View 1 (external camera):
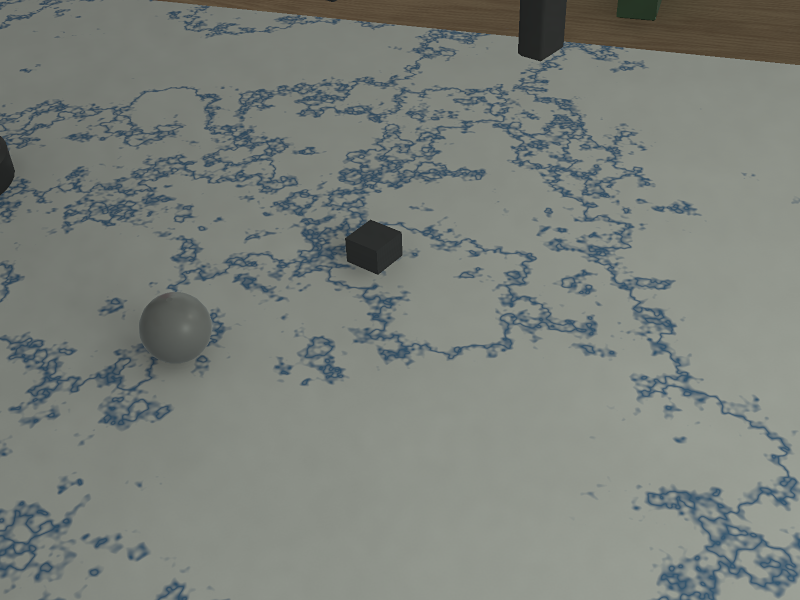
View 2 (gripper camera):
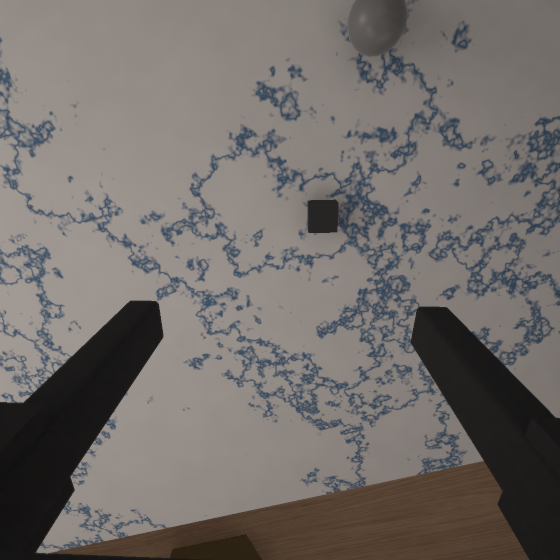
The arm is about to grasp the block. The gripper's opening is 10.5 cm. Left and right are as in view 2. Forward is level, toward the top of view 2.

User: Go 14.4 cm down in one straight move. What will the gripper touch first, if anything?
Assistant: The table
